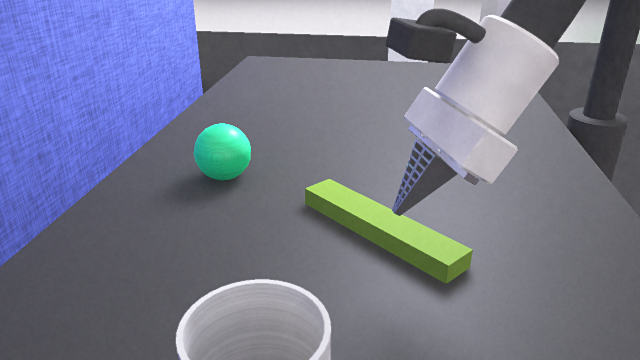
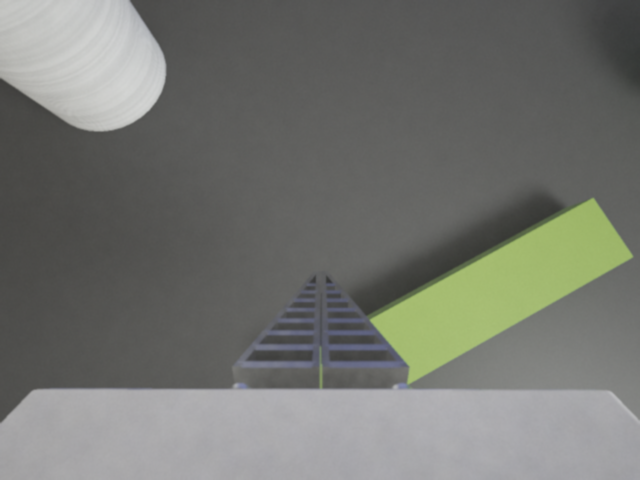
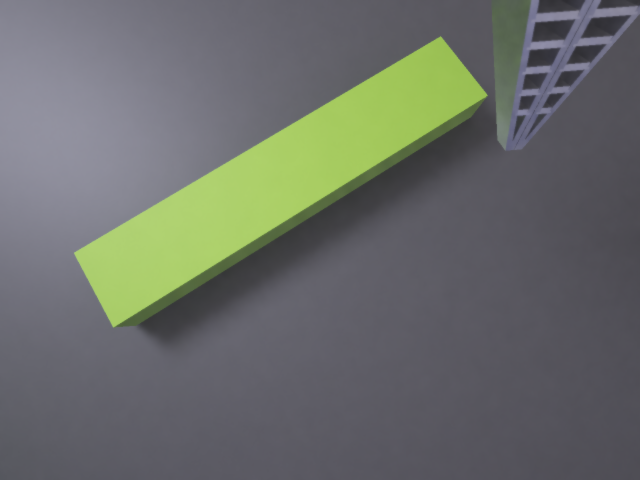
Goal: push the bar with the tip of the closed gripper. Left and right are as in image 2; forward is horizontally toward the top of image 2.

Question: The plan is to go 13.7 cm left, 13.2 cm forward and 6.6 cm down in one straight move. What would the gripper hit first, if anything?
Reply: The mug
